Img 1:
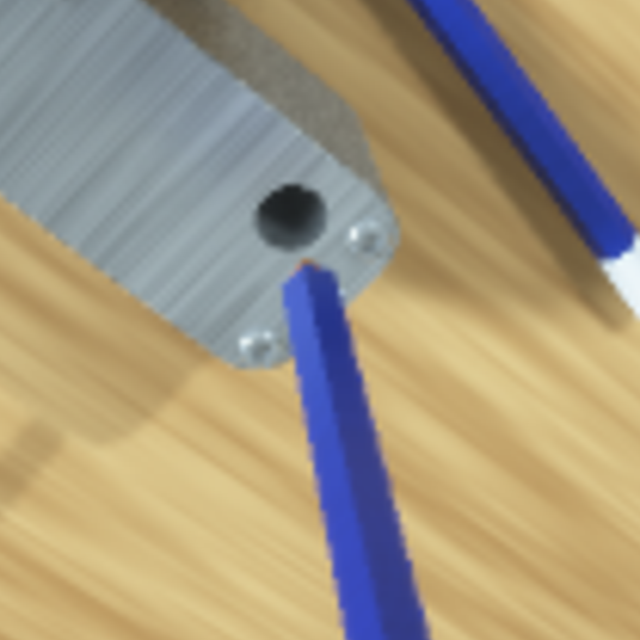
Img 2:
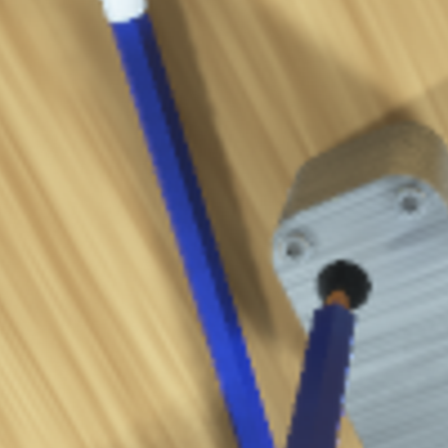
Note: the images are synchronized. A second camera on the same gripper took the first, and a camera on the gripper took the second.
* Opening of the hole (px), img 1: [291, 218]
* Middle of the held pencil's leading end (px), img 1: [304, 259]
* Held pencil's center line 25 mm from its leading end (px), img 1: [321, 334]
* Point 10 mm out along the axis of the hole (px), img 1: [300, 251]
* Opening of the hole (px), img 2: [343, 286]
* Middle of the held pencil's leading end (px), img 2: [340, 288]
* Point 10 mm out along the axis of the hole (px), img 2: [338, 309]
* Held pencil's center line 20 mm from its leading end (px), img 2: [329, 350]
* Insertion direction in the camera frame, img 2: [0.19, -0.48, 0.86]
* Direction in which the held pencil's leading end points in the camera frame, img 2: [0.19, -0.58, 0.79]
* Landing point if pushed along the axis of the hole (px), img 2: [343, 272]
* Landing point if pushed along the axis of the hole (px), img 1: [298, 234]
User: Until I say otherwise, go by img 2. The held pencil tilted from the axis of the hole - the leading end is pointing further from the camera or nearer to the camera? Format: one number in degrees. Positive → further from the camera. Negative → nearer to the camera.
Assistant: -7
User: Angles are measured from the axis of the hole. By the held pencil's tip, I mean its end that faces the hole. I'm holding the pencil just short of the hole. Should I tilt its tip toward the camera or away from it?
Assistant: Away from the camera.
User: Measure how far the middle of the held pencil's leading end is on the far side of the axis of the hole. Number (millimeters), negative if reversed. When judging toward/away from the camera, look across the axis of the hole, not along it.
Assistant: -3
